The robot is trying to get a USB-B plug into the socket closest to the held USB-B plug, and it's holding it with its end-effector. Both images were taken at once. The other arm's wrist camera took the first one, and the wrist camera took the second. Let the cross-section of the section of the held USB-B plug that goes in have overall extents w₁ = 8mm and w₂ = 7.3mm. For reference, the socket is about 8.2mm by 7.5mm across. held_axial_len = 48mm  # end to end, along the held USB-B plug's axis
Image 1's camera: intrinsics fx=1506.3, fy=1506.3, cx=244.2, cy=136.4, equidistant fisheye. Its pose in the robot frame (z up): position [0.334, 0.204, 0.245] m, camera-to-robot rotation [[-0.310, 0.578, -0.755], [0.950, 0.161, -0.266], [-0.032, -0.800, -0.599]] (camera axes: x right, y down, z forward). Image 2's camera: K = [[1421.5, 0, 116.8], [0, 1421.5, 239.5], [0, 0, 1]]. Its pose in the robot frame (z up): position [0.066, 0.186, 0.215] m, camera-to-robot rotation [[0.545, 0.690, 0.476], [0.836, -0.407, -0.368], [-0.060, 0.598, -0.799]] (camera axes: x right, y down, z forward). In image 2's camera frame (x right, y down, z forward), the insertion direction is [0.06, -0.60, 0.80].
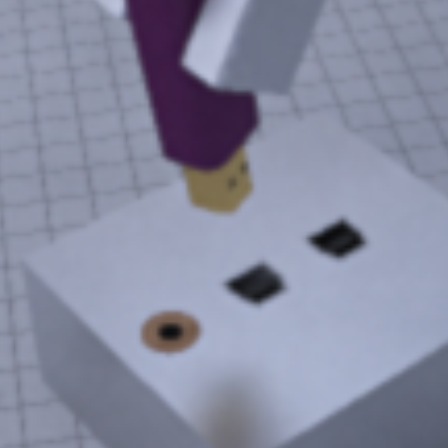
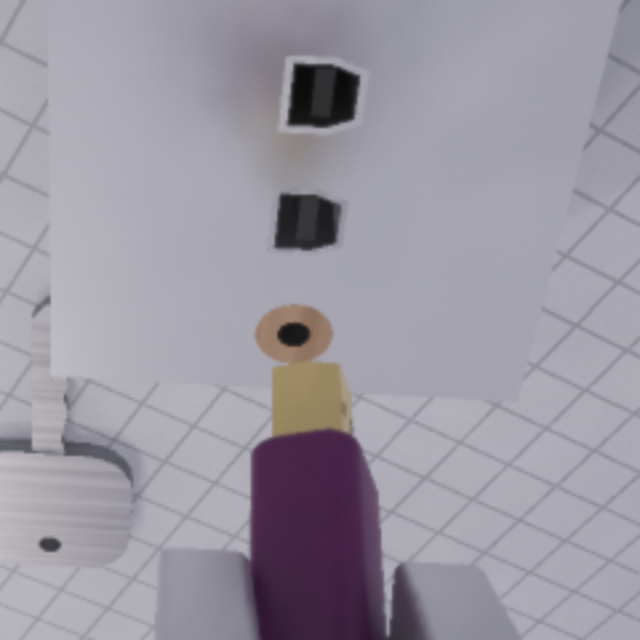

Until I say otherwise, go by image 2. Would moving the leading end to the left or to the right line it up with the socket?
right
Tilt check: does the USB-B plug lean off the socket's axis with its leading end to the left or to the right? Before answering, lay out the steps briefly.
Leading end at x=313, y=383
20 mm back along its center line: x=317, y=536
If it were straight, that would be at x=323, y=519
The difference has a component of 7.8 px to the left
At about 10.07 px/mm, that's 7.8 / 10.07 = 0.8 mm
Its tail end leans asin(0.8 / 20) = 2° that way, so its leading end points to the right
Answer: right
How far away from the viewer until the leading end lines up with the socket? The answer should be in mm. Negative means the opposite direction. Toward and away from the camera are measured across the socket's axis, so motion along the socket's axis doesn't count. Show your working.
Image 2: leading end at x=313, y=383, socket at x=307, y=222
Image 1: leading end at x=224, y=196, socket at x=257, y=284
Let g be the gap along the axis, d the offset away from image 2's camera, and s the offset to the right in image 2
s ≈ -0.8 mm
In image 2 it looks 17.8 mm out along the axis: 0.59 g + 0.81 d = 17.8
In image 1 it looks 14.0 mm out along the axis: 0.74 g - 0.48 d - 0.47 s = 14.0
Solving: g = 22.2 mm, d = 5.8 mm
Answer: -5.8
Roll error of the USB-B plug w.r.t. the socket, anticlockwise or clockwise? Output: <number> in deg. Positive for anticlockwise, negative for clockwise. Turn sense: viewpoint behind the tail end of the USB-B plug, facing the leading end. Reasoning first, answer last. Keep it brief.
Across its leading end, its midline runs from x=281, y=388 to x=345, y=378
Matched to the socket, that would run from x=280, y=380 to x=346, y=385
So it's rolled about 20° anticlockwise
Answer: 20
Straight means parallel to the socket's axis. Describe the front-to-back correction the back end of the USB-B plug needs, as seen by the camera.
Leaning toward the camera
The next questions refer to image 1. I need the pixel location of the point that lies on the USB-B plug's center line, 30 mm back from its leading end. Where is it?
x=191, y=43
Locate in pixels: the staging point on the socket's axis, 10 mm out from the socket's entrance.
x=255, y=239
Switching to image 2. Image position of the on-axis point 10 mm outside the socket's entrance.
x=312, y=273
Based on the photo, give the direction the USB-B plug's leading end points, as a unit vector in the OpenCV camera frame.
[0.08, -0.70, 0.71]
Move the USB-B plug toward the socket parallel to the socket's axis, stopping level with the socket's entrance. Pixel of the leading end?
x=304, y=260
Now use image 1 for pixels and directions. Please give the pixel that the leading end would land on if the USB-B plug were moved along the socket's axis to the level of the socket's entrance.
x=229, y=300
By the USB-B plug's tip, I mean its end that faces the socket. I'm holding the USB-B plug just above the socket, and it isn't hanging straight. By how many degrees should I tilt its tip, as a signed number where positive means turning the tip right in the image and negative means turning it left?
-7°
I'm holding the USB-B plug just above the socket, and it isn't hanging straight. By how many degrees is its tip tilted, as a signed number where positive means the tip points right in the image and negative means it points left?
7°
